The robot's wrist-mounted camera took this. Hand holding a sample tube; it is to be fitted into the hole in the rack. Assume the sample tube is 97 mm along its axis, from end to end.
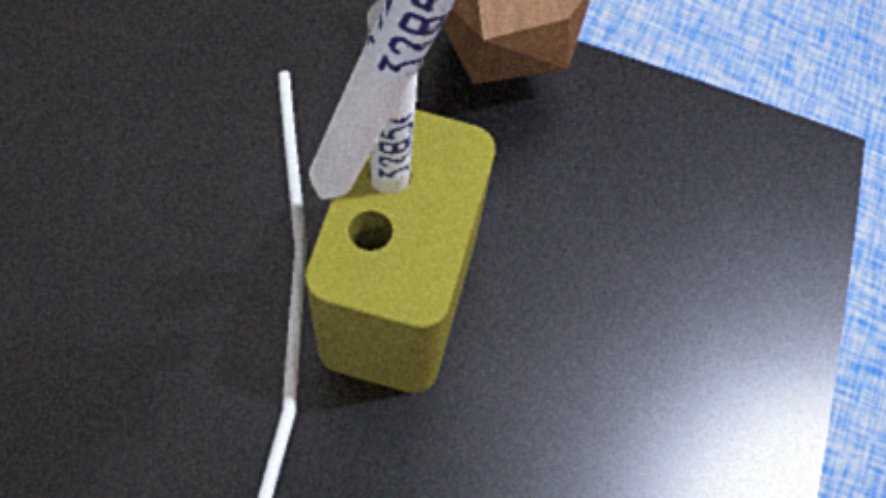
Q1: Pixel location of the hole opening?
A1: (370, 230)

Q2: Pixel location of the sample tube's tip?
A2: (323, 194)

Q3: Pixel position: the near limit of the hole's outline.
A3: (372, 250)

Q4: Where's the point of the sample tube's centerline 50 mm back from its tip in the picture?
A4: (396, 46)

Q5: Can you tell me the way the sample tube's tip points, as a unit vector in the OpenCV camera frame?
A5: [-0.42, 0.38, 0.83]

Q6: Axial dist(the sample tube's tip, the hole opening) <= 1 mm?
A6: no

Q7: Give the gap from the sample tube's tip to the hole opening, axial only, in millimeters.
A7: 20.0 mm

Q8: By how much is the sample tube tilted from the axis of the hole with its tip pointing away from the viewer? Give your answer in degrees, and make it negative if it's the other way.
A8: 3

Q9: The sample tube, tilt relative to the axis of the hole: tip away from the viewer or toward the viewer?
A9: away

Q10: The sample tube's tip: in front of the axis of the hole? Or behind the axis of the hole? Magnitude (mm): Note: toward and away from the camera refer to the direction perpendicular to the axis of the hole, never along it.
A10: in front, 1.6 mm
